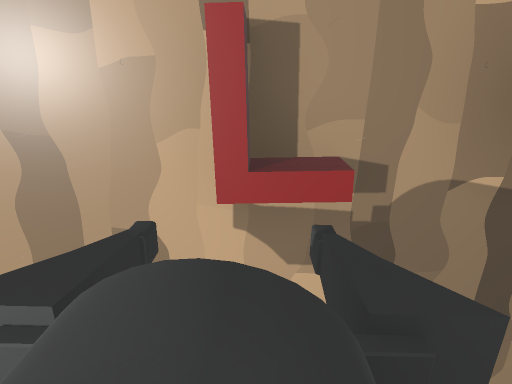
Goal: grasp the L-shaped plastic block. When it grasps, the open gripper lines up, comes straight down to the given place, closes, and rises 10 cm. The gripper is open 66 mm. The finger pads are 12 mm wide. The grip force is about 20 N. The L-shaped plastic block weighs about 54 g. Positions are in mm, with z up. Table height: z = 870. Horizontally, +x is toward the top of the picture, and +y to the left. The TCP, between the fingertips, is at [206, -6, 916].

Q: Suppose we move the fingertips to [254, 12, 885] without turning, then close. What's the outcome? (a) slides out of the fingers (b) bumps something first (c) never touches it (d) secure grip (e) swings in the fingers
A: d

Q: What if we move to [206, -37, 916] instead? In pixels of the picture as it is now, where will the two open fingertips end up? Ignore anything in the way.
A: [230, 237] and [383, 241]

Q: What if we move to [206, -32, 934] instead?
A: [212, 258] and [387, 262]

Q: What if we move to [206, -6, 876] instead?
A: [180, 204] and [299, 206]
